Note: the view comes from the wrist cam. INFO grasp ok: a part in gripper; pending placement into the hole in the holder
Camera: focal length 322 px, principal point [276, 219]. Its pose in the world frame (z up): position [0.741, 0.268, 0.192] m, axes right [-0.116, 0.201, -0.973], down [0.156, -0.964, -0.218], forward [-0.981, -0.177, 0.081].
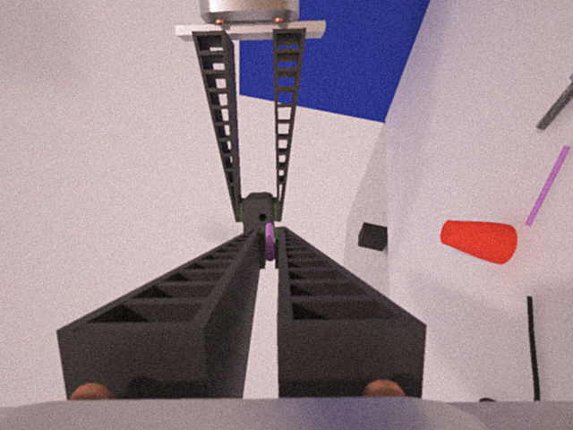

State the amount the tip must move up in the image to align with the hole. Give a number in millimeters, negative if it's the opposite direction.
2.1

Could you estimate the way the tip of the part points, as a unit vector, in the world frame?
[-0.99, -0.01, 0.14]

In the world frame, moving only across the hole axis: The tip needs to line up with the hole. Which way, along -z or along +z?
+z

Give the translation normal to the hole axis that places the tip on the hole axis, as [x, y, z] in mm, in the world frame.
[0.6, 0.9, 5.8]

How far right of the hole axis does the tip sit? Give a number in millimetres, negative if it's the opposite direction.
5.5

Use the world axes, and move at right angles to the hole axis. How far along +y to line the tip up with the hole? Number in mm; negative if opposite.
0.9

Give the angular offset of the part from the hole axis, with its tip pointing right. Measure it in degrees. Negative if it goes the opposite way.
-2

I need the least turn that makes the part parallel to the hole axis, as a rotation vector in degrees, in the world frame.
[0, -2, -1]
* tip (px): [269, 226]
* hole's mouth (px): [262, 217]
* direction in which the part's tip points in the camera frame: [-0.03, -0.17, 0.98]
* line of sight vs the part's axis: 11°

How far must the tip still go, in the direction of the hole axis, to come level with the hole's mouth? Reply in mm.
Can't tell exactly from nearly end-on: probably 13 to 37 mm. A look from the side would help.
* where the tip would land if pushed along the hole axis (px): [270, 220]
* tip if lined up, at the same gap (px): [260, 222]
